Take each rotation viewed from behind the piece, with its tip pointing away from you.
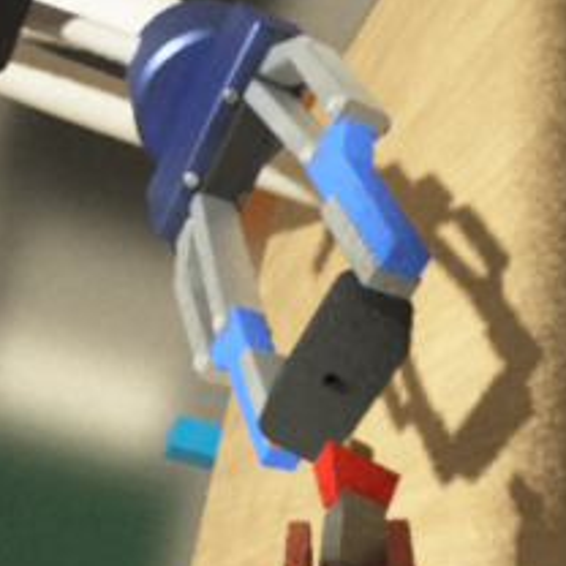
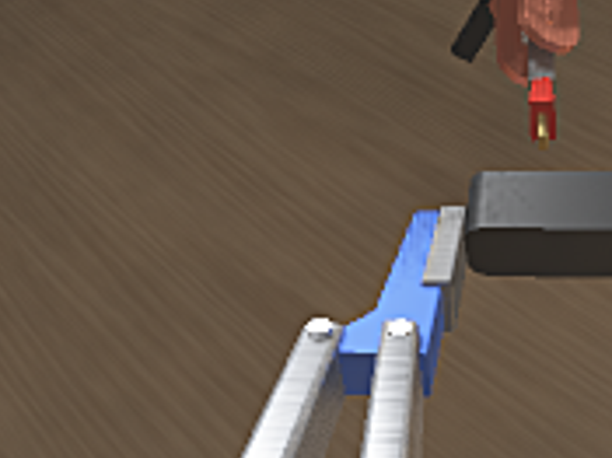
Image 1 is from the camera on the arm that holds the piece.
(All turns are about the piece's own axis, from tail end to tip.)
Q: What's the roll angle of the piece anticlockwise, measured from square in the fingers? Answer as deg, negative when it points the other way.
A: -31
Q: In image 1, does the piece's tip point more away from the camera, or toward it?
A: Away
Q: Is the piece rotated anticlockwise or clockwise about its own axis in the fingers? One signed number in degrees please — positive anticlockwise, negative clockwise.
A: -31
